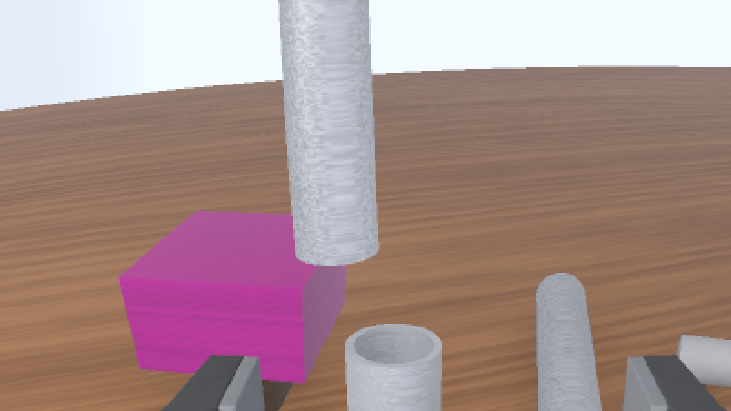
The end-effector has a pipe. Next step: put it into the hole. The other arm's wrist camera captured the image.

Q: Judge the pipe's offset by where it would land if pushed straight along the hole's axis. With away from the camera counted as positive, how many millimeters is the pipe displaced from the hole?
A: -3.1 mm
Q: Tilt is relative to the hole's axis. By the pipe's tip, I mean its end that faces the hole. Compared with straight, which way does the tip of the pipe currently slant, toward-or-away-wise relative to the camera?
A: Toward the camera
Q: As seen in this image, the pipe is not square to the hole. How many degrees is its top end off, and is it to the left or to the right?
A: 2.0 degrees, to the left
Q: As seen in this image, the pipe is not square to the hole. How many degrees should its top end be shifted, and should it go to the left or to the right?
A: 2.0 degrees, to the right
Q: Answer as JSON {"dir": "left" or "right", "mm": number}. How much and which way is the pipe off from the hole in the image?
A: {"dir": "left", "mm": 9.3}
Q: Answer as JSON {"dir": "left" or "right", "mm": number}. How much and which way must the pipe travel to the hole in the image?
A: {"dir": "right", "mm": 9.3}
